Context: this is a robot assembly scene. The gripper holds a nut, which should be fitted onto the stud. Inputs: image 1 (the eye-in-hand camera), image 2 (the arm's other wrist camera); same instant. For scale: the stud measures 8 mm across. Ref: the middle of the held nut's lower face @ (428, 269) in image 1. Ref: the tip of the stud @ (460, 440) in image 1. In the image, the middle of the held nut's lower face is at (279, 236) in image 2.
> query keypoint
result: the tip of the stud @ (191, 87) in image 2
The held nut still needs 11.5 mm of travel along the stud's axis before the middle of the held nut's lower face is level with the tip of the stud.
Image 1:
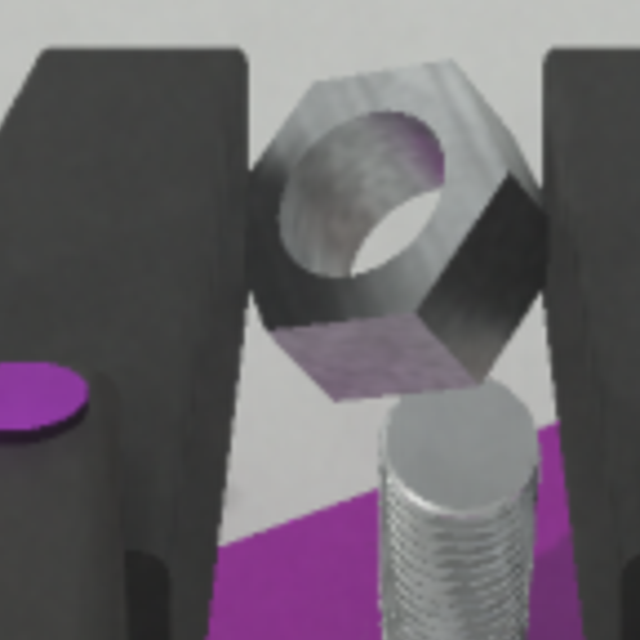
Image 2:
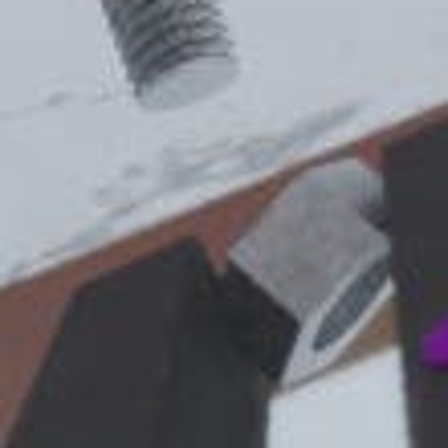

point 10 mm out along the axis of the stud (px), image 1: (463, 325)
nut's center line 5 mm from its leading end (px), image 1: (379, 212)
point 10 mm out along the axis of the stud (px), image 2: (242, 221)
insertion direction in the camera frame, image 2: [-0.37, -0.85, 0.38]
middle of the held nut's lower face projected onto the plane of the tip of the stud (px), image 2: (220, 83)
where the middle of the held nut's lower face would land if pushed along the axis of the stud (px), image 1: (426, 403)
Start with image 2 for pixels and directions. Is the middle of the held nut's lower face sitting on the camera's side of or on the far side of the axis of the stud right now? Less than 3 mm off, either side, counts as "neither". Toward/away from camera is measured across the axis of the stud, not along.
neither
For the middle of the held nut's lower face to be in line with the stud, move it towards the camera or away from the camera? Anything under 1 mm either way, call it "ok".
towards
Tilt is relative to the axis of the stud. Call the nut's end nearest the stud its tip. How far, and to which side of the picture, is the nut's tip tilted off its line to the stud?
26° to the left
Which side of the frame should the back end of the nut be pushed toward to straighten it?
Left
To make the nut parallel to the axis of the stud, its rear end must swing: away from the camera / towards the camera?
away
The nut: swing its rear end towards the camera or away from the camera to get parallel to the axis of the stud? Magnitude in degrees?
away, 6 degrees
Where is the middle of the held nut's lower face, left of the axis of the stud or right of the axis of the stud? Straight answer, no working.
right
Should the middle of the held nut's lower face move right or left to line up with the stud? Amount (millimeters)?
left, 2.0 mm
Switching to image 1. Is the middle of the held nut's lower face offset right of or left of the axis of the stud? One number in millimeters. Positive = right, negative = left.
-1.7
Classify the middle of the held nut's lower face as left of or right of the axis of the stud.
left
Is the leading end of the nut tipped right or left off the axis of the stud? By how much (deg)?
right, 27 degrees
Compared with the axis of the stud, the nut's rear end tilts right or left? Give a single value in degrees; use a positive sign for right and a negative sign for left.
-27
